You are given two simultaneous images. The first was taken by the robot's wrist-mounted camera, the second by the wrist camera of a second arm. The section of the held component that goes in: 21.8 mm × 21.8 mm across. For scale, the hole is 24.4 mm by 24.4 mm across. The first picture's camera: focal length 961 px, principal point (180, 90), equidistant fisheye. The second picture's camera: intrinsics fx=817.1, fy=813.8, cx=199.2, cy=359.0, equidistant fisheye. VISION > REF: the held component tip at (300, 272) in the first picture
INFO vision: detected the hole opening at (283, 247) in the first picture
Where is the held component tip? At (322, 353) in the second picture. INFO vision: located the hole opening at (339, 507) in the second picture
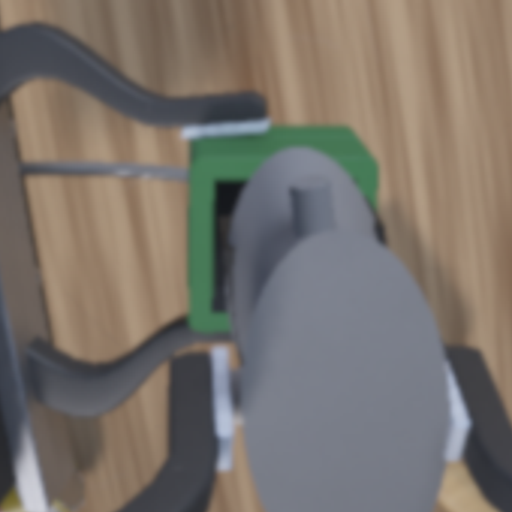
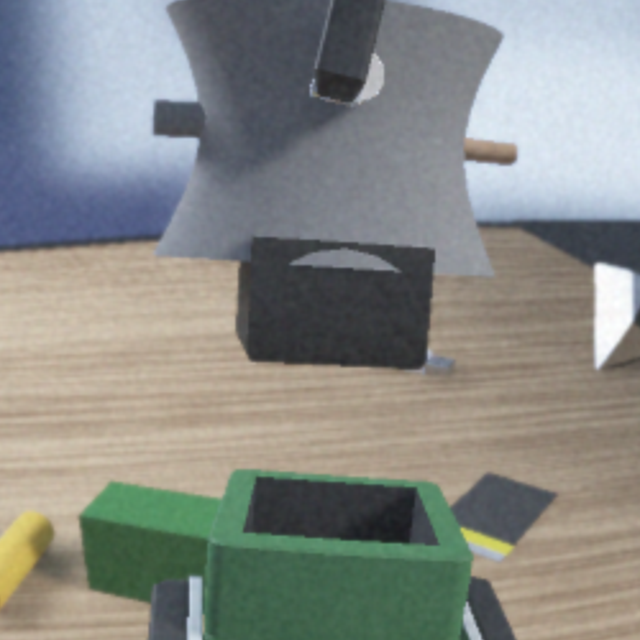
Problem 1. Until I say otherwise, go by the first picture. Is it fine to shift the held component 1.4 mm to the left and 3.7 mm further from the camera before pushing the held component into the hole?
No. Turn the held component 9° clockwise, as seen from its back end. Then make that move, and push it straight in.
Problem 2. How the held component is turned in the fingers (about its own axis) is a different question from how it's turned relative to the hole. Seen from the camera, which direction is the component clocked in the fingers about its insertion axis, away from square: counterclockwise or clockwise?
counterclockwise
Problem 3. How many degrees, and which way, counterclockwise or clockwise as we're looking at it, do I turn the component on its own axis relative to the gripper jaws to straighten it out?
9 degrees clockwise
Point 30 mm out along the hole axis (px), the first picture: (305, 321)
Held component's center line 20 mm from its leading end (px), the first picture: (318, 329)
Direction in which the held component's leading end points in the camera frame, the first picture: [0.00, -0.20, 0.98]
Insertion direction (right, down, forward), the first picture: [0.00, -0.20, 0.98]
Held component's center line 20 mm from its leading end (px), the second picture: (332, 200)
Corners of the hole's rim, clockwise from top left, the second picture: (255, 476), (416, 487), (440, 545), (242, 532)
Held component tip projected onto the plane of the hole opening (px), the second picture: (310, 505)
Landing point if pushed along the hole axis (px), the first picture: (284, 226)
